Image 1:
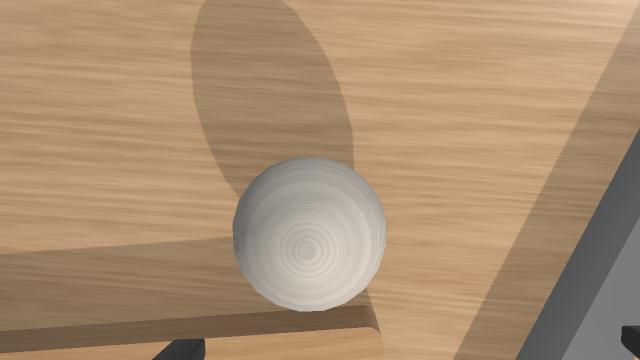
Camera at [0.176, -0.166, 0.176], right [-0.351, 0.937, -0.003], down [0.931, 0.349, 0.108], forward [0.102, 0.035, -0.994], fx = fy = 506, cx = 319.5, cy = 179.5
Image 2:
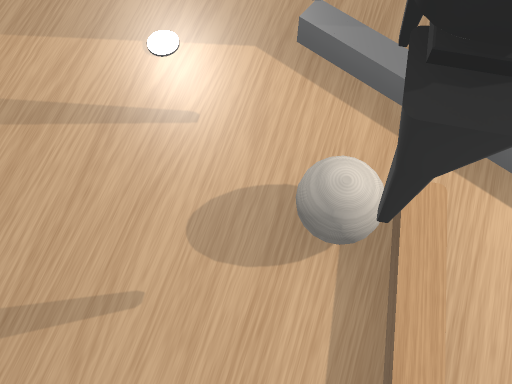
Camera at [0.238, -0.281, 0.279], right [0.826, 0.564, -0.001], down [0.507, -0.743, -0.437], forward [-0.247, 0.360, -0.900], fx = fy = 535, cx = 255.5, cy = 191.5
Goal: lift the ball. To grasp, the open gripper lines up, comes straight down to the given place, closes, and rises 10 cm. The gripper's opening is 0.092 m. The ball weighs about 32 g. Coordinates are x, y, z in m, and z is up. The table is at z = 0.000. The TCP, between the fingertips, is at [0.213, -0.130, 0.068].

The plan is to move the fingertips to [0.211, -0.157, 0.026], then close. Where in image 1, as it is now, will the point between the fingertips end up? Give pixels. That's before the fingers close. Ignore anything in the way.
[306, 245]

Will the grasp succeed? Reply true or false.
true

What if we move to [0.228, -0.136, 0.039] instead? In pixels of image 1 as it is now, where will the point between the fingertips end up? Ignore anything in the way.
[355, 337]

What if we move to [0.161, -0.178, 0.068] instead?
[290, 40]
